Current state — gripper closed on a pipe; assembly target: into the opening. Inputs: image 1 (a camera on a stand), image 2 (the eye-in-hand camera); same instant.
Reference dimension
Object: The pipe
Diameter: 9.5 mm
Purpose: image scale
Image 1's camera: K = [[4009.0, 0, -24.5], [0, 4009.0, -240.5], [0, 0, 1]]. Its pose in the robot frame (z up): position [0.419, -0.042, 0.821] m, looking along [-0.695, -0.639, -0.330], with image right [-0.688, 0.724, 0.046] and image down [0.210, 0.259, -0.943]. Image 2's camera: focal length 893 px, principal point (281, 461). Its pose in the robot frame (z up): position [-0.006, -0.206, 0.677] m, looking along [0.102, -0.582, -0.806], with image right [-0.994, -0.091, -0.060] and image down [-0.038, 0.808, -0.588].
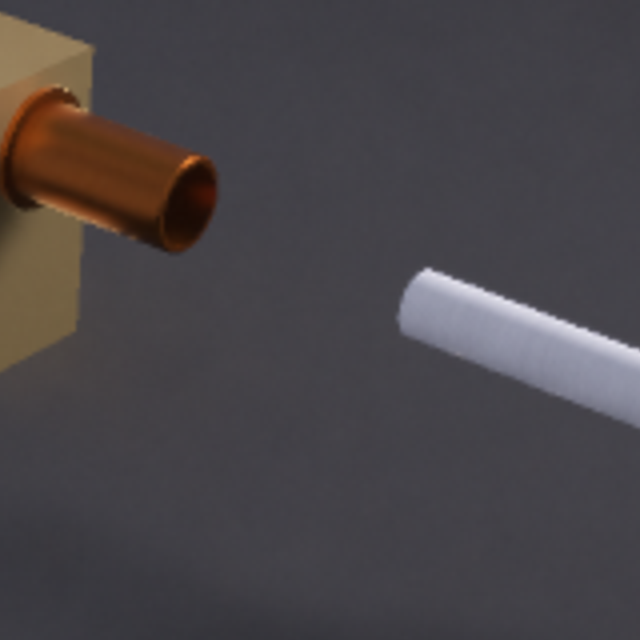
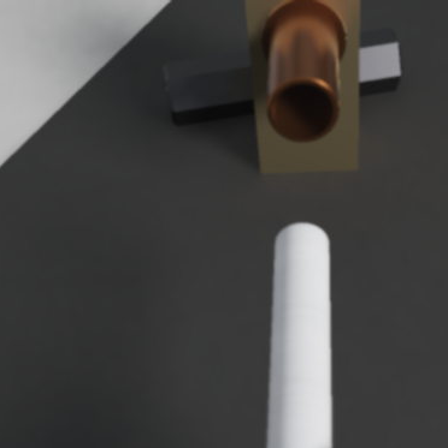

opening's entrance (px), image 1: (189, 205)
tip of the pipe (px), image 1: (418, 302)
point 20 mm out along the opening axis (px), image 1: (303, 249)
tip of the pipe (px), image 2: (301, 244)
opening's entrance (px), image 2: (303, 111)
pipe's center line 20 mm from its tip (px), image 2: (300, 324)
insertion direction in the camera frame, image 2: [0.02, -0.81, 0.59]
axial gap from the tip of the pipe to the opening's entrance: 39.4 mm
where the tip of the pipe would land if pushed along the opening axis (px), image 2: (303, 117)
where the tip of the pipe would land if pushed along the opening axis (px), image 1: (189, 214)
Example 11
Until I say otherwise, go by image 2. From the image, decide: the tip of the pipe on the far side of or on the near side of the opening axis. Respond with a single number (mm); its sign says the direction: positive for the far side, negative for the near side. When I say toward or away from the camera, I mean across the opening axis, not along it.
1.4
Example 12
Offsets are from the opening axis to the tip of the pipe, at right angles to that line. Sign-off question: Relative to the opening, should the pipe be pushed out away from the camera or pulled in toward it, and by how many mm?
In toward the camera, 1.4 mm
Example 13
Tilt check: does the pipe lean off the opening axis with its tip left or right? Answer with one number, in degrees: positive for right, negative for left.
0
